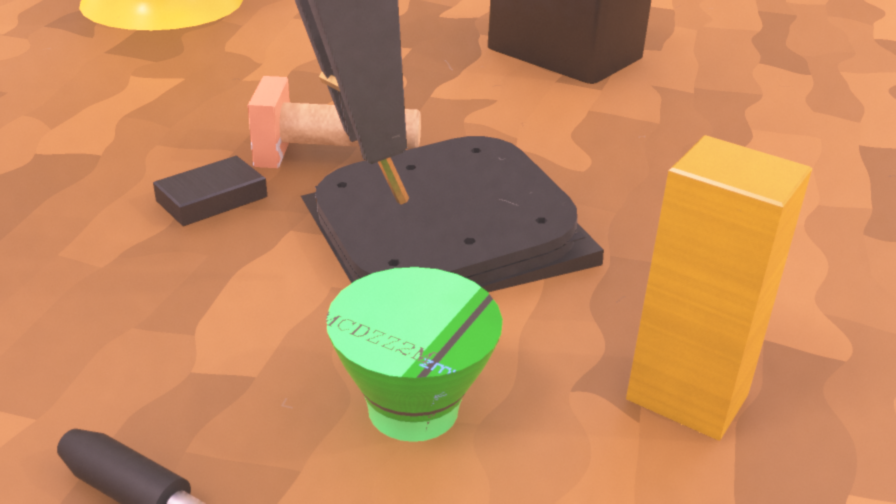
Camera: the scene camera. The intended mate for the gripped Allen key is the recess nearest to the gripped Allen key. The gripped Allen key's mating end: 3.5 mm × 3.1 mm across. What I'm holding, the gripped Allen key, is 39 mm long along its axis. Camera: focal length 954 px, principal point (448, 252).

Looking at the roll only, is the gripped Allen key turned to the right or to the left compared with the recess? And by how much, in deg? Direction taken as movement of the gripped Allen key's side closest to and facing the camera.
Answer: Unclear from this view: somewhere between 13 degrees left and 19 degrees right. A closer look or another angle would help.

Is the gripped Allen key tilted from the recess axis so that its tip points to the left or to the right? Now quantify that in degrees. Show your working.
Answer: Tip at (403, 200)
10 mm back along its center line: (390, 172)
If it were straight, that would be at (400, 169)
The difference has a component of 10.8 px to the left
At about 3.74 px/mm, that's 10.8 / 3.74 = 2.9 mm
Its rear end leans asin(2.9 / 10) = 17° that way, so its tip points to the right
Answer: 17 degrees right

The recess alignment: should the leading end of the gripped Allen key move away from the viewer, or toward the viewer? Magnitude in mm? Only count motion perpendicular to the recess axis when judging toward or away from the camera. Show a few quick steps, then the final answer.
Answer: Tip at (403, 200), recess at (394, 262)
Gap along the axis ≈ 19.9 mm
Pushed straight in, it lands at (407, 258)
Its miss has a component of 2.7 px away from the viewer
Scale that way ≈ 2.08 px/mm
Offset = 2.7 / 2.08 = 1.3 mm
Answer: 1.3 mm toward

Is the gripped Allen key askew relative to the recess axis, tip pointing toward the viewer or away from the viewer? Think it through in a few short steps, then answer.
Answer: Tip at (403, 200)
10 mm back along its center line: (390, 172)
If it were straight, that would be at (400, 169)
The difference has a component of 1.2 px toward the viewer
At about 1.94 px/mm, that's 1.2 / 1.94 = 0.6 mm
Its rear end leans asin(0.6 / 10) = 3° that way, so its tip points away from the viewer
Answer: Away

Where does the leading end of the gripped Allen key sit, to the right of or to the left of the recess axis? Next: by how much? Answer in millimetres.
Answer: 4.1 mm right

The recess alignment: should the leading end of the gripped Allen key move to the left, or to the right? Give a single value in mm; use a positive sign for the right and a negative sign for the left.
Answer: -4.1
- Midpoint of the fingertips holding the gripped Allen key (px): (376, 143)
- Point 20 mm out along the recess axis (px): (388, 204)
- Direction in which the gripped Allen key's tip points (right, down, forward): [0.32, 0.71, 0.63]
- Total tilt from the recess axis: 17 degrees
